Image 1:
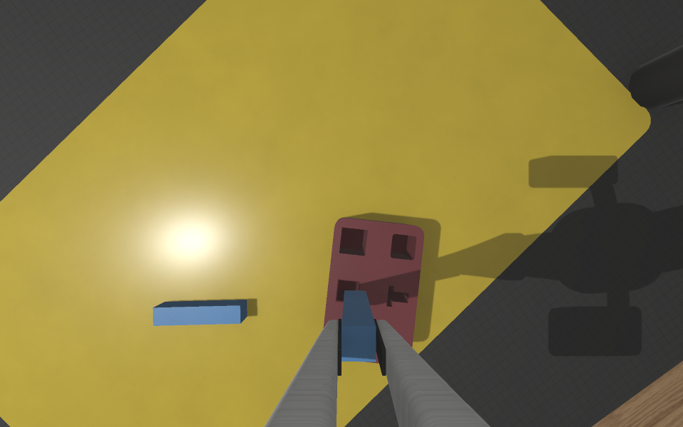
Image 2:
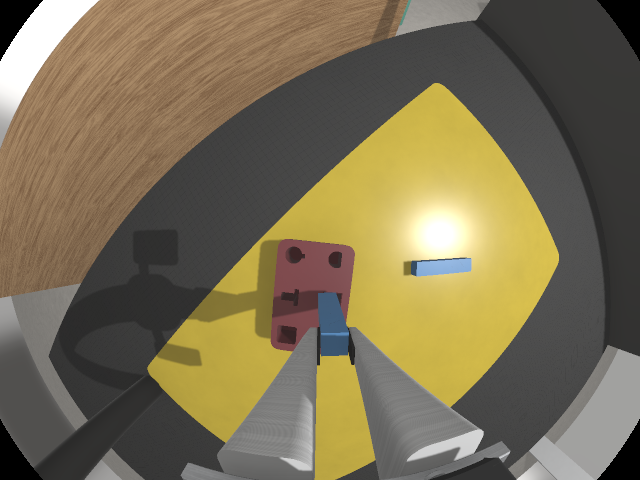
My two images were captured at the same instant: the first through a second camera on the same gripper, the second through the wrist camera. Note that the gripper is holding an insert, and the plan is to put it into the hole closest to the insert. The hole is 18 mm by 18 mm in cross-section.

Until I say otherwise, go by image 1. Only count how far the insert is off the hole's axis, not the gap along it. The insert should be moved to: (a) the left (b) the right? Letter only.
a

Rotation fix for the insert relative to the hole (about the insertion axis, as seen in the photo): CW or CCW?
CW

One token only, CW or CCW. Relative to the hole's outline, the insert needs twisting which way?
CW

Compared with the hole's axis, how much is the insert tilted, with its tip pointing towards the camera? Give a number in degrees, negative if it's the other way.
-4.6

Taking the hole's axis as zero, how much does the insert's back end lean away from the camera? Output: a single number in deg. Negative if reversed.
-4.6

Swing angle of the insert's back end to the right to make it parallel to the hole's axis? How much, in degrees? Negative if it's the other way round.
1.2

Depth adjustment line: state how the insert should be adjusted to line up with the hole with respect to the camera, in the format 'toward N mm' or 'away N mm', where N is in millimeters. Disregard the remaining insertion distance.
toward 4.7 mm

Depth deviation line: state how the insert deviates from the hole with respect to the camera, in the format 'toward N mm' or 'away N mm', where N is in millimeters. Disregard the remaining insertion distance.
away 4.7 mm
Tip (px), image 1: (355, 301)
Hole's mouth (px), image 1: (348, 291)
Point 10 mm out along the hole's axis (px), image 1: (348, 295)
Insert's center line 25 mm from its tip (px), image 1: (355, 310)
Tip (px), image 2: (326, 301)
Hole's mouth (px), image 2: (331, 301)
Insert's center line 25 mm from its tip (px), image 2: (328, 310)
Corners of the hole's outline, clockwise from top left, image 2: (324, 292), (341, 293), (339, 310), (322, 308)
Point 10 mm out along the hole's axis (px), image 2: (332, 304)
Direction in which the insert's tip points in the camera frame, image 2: [-0.03, -0.08, 1.00]
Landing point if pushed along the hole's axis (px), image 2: (326, 297)
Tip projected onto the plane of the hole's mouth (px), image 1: (354, 296)
